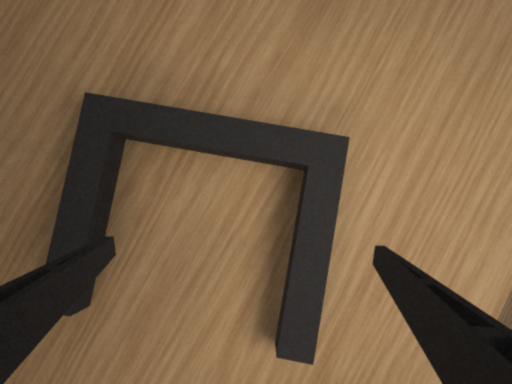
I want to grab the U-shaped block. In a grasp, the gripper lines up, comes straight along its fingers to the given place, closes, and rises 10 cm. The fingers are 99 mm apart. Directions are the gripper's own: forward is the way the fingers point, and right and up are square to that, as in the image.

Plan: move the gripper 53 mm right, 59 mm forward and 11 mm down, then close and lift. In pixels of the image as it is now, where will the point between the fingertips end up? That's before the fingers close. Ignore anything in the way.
(341, 223)

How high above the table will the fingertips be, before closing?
7 mm

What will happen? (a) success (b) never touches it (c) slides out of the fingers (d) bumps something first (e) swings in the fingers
a
